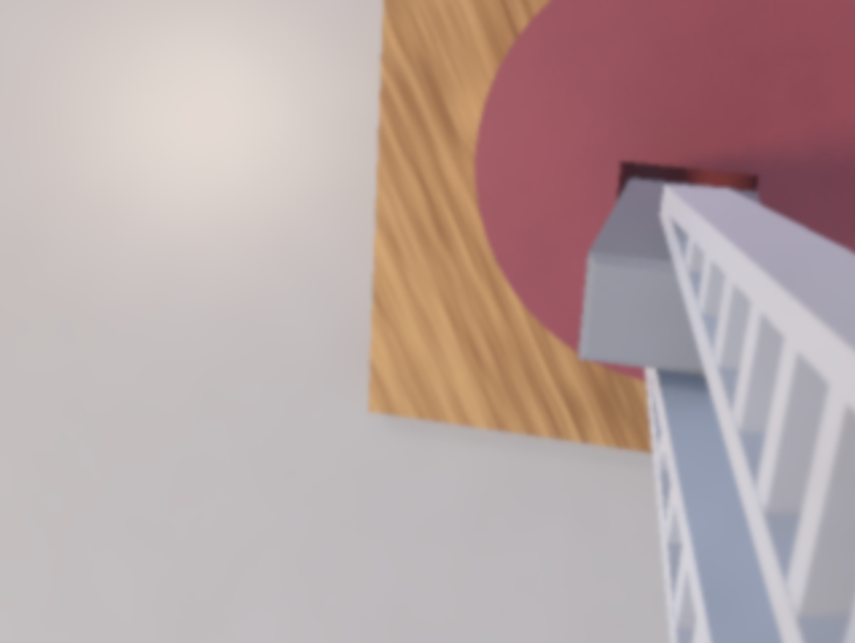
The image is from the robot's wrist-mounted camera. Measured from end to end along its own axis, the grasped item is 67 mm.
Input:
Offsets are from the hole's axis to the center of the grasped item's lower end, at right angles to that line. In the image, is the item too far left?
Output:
No

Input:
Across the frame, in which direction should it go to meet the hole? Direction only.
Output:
left
